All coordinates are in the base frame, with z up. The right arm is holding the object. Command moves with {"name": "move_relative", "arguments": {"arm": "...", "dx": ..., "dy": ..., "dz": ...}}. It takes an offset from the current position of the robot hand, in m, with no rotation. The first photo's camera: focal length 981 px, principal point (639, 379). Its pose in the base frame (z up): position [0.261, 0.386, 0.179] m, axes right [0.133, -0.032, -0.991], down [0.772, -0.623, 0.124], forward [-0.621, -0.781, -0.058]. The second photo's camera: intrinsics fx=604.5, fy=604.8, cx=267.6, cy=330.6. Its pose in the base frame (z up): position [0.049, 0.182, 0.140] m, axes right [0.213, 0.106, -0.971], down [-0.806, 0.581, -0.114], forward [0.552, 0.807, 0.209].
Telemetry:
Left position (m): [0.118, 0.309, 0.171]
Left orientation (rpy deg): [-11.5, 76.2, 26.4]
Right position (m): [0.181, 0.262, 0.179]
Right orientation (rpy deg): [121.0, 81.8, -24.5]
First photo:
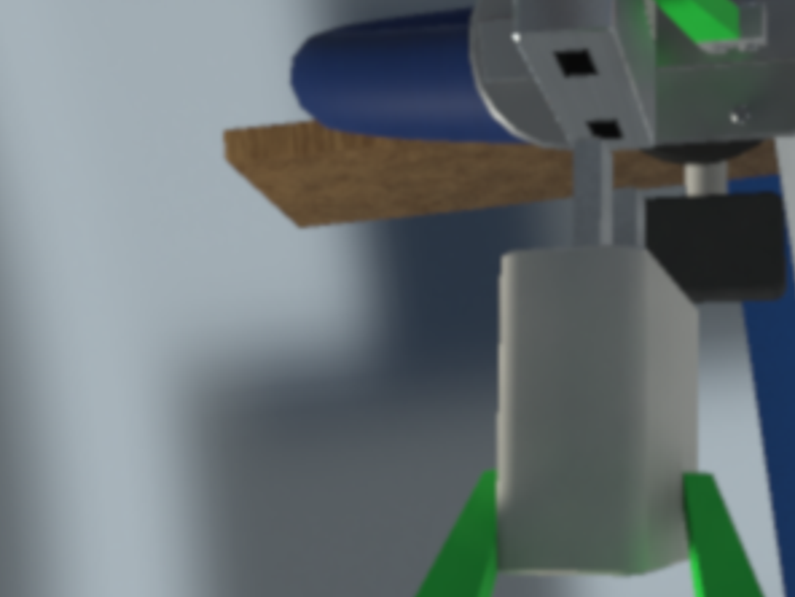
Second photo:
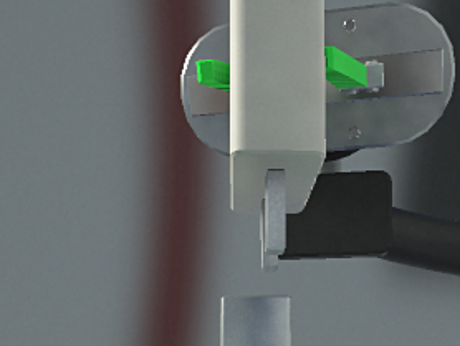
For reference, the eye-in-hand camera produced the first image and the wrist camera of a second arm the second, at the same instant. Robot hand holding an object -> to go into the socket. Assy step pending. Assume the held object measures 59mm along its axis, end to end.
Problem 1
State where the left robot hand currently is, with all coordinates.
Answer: [0.118, 0.309, 0.171]
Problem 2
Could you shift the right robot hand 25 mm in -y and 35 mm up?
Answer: {"name": "move_relative", "arguments": {"arm": "right", "dx": 0.000, "dy": -0.025, "dz": 0.035}}
